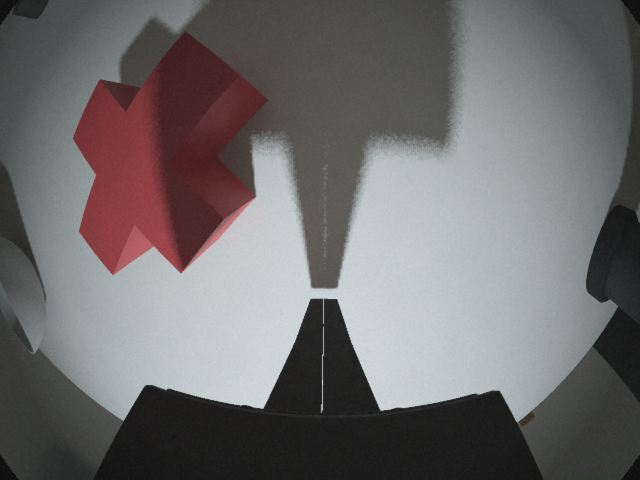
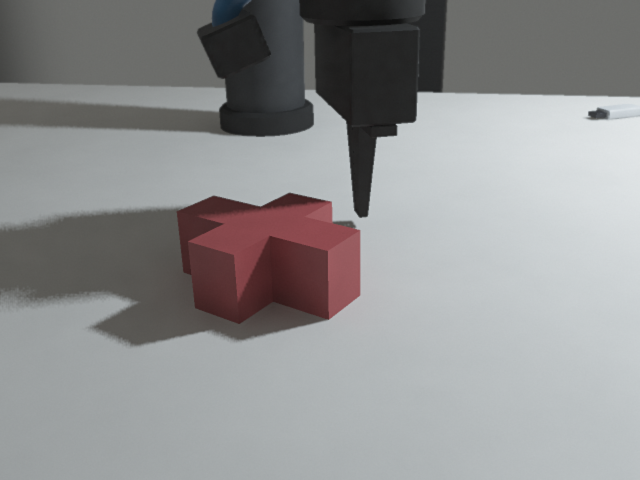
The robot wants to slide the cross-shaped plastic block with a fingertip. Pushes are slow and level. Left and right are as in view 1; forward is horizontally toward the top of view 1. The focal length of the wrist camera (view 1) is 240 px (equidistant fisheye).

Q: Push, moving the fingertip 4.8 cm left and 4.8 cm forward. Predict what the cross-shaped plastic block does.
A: It slides along with almost no turn.

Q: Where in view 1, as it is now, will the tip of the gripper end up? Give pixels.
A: (211, 202)

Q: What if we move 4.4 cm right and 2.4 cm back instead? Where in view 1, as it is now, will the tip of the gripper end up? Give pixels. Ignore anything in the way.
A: (404, 336)

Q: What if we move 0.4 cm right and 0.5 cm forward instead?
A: (332, 294)

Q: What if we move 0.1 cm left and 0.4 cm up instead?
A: (322, 307)
